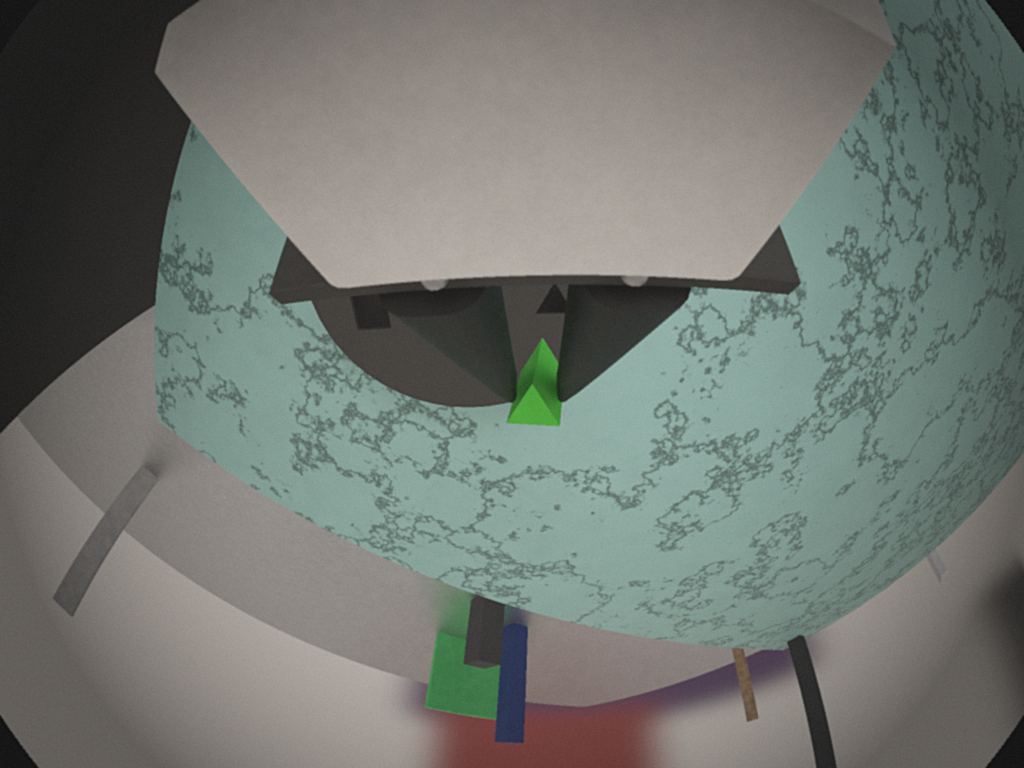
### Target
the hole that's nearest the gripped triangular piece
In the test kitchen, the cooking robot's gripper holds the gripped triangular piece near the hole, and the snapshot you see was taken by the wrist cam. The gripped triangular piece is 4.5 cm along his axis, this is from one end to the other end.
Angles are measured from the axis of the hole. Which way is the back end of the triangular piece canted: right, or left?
It's canted left.
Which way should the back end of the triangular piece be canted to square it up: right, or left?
It should be canted right.
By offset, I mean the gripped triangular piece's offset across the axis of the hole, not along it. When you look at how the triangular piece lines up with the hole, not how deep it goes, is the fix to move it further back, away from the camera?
No
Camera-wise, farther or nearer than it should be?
Farther
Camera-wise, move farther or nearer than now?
Nearer
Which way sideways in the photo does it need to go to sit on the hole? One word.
right
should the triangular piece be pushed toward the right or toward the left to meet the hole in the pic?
toward the right
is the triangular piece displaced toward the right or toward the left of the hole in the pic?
toward the left
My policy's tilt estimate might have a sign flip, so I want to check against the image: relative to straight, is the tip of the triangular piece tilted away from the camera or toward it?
The tip is tilted away from the camera.
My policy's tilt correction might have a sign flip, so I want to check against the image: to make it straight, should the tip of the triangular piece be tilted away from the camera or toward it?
The tip should be tilted toward the camera.
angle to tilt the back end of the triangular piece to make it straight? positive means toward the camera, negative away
-4°
